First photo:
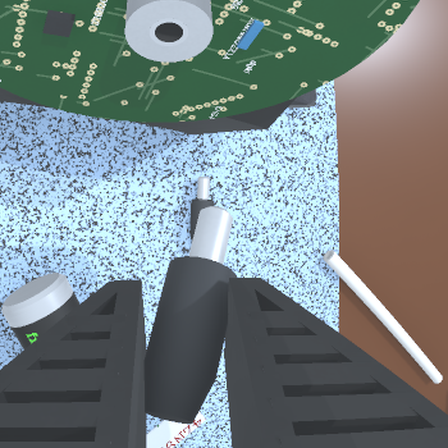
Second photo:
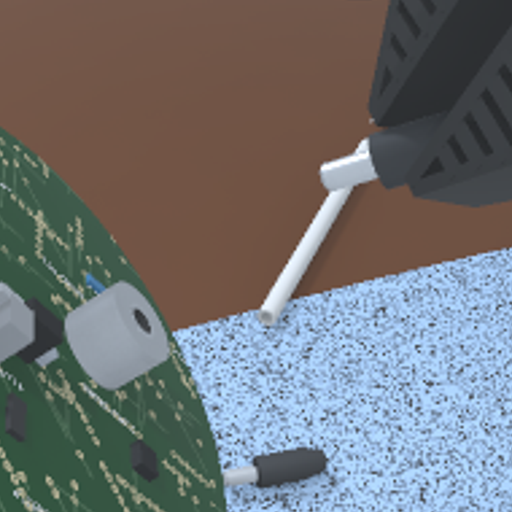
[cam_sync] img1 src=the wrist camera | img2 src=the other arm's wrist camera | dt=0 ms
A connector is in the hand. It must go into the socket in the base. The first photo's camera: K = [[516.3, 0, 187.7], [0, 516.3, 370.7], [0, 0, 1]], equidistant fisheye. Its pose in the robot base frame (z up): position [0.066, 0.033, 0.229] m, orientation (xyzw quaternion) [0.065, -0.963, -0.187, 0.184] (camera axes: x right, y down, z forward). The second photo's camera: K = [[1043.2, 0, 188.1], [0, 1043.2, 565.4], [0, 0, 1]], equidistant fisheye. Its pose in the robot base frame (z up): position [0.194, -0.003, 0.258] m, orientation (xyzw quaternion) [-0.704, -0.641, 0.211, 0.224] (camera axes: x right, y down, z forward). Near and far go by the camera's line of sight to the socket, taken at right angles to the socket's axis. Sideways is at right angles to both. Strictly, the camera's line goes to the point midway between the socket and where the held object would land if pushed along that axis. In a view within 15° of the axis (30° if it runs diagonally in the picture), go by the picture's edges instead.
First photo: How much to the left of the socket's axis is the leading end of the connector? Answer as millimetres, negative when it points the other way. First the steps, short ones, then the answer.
Tip at (217, 212), socket at (169, 32)
Gap along the axis ≈ 43.7 mm
Pushed straight in, it lands at (205, 35)
Its miss has a component of 36.3 px right
Scale that way ≈ 4.95 px/mm
Offset = 36.3 / 4.95 = 7.3 mm
Answer: -7.3

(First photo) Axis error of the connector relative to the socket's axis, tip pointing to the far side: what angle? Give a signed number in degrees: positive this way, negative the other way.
1

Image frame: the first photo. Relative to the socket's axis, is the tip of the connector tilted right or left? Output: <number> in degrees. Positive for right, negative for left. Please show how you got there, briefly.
Tip at (217, 212)
30 mm back along its center line: (174, 392)
If it were straight, that would be at (226, 397)
The difference has a component of 51.5 px left
At about 6.96 px/mm, that's 51.5 / 6.96 = 7.4 mm
Its back end leans asin(7.4 / 30) = 14° that way, so its tip points right
Answer: 14

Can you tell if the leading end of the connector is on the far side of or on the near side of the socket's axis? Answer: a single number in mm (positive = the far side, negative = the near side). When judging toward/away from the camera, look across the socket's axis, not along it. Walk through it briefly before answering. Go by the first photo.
The first photo: tip at (217, 212), socket at (169, 32)
The second photo: tip at (324, 179), socket at (142, 320)
Let g be the gap along the axis, d the offset away from the first photo's camera, and s the offset to the right in the first photo
s ≈ 7.3 mm
In the first photo it looks 28.8 mm out along the axis: 0.65 g + 0.76 d - 0.04 s = 28.8
In the second photo it looks 42.5 mm out along the axis: 0.94 g + 0.31 d + 0.18 s = 42.5
Solving: g = 43.4 mm, d = 1.1 mm
Answer: 1.1

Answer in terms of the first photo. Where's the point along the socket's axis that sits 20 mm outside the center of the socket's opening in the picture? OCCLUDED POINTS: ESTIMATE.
(169, 101)

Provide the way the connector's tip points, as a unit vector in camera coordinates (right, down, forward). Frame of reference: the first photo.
[0.22, -0.95, 0.21]

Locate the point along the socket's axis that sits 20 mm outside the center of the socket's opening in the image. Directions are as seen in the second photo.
(228, 269)

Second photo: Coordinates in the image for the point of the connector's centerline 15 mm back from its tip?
(399, 155)

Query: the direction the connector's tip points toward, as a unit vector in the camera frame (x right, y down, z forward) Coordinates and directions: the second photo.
[-0.86, 0.16, 0.48]

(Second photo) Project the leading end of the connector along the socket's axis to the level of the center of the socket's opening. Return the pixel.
(134, 291)

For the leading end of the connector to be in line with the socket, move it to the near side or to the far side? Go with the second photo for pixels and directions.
Near side

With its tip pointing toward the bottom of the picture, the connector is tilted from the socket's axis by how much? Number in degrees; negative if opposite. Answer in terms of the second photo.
-12

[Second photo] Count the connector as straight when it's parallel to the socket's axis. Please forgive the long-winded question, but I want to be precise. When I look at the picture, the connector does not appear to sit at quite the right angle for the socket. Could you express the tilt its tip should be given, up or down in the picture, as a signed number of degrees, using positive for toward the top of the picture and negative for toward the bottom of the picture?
-12°

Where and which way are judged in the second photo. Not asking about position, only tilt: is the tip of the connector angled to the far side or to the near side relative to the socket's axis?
Far side

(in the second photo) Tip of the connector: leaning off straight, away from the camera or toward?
Away
